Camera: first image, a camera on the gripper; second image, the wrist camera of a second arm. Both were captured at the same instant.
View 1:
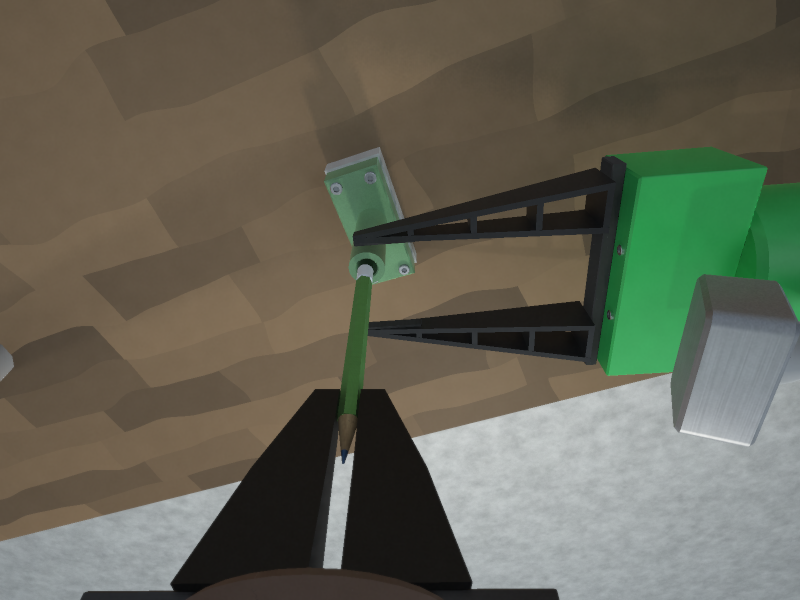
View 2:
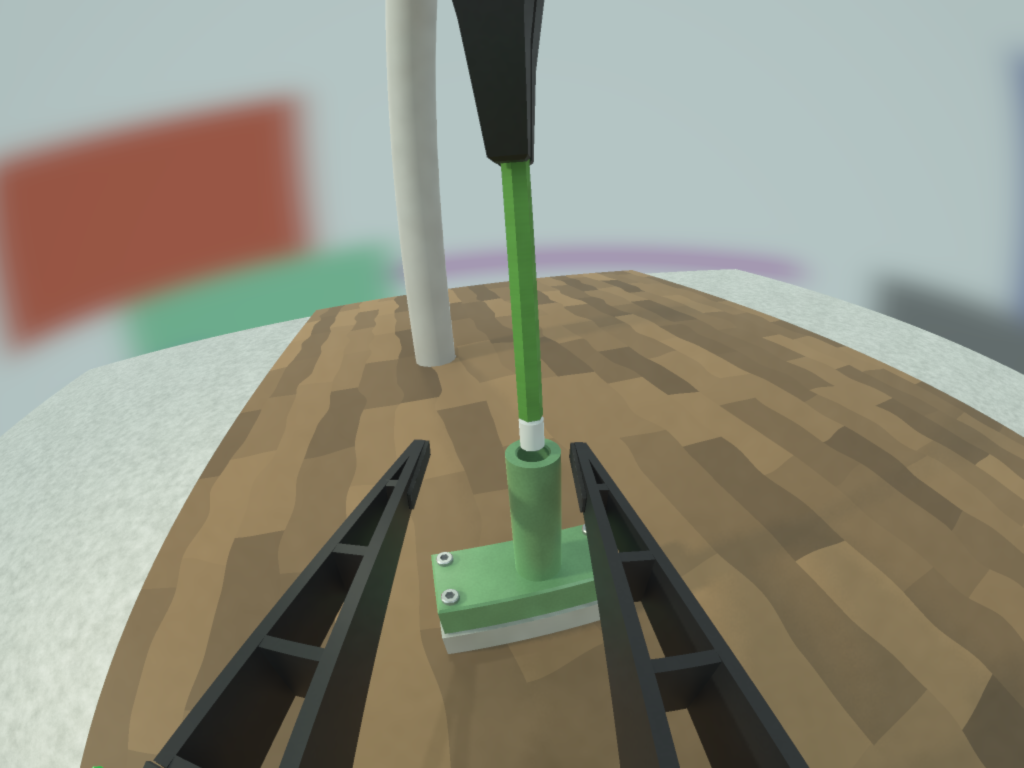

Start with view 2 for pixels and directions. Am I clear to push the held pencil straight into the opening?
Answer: Yes. It's lined up and straight, so slide it straight in.
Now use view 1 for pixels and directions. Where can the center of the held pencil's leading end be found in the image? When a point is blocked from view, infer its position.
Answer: (365, 270)
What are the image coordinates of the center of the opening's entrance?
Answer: (366, 268)
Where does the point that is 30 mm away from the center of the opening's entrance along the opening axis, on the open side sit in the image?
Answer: (363, 303)
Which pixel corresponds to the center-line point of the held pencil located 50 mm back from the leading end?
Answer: (358, 333)
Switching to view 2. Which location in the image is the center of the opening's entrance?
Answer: (532, 451)
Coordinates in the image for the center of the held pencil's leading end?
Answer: (532, 447)
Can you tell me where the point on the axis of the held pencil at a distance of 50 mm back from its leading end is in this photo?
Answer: (523, 288)
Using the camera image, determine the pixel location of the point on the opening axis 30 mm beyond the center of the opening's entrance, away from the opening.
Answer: (528, 363)
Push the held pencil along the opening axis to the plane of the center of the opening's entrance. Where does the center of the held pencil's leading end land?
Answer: (532, 450)
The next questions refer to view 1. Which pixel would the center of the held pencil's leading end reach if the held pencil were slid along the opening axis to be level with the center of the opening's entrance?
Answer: (365, 268)
